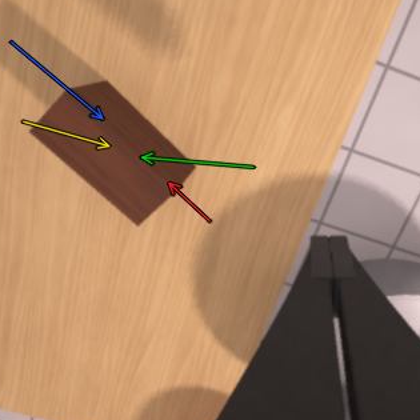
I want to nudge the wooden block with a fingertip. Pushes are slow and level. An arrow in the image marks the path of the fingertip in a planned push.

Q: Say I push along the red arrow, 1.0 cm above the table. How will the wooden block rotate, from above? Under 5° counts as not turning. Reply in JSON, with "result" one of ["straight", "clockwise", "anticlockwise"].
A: {"result": "straight"}
